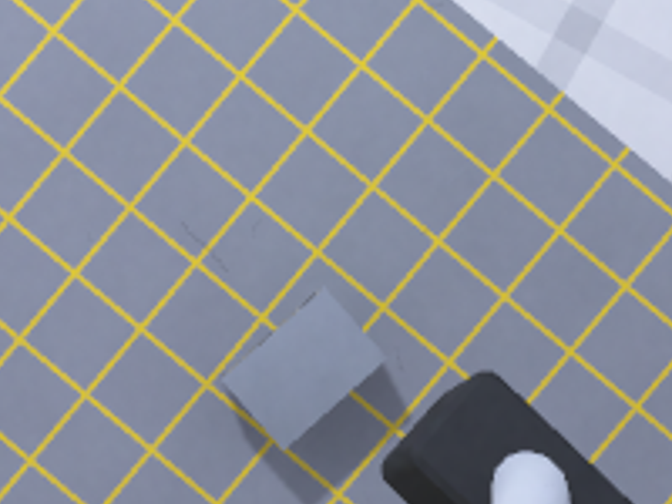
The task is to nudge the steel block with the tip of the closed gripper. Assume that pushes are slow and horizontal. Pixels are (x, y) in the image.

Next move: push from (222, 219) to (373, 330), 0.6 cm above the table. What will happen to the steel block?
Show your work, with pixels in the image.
In the image, it goes mostly right.
The center of mass is at (302, 367).
The push's line passes above the center of mass.
Pushing right, above the center of mass, turns it clockwise.
Answer: It slides, and turns clockwise by about 50° (seen from above).
